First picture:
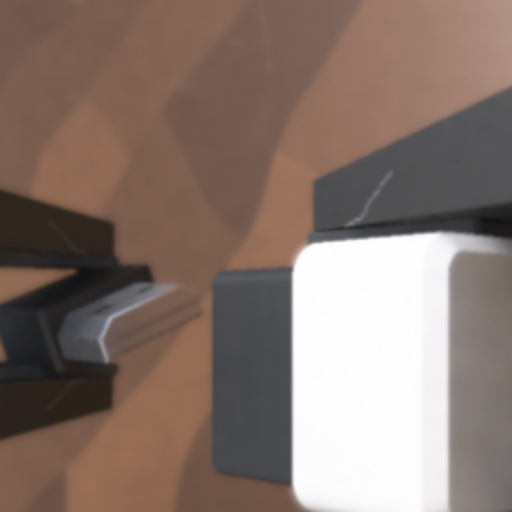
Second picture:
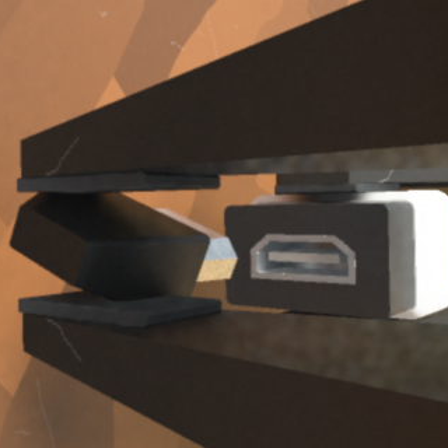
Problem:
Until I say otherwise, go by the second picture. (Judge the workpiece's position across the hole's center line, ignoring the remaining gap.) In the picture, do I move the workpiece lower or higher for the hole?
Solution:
Move it lower in the picture.
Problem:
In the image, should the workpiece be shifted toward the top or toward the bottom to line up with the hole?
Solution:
Toward the bottom
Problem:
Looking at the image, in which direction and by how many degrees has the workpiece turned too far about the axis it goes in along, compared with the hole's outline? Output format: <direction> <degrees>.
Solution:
clockwise 22
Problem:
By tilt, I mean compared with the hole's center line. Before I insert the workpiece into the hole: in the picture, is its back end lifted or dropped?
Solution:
Lifted
